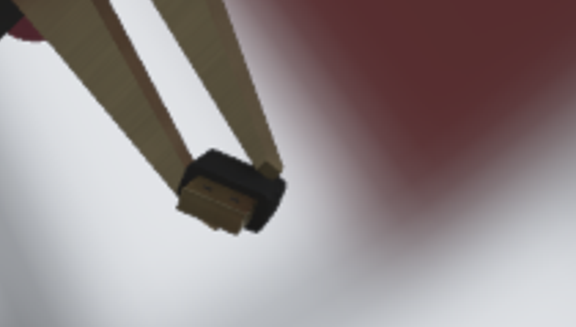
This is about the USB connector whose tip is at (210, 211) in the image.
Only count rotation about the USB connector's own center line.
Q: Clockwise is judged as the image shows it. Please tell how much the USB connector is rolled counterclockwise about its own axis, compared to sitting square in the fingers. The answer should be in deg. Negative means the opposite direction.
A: 25

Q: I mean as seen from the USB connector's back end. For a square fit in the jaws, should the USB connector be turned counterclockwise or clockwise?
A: Counterclockwise
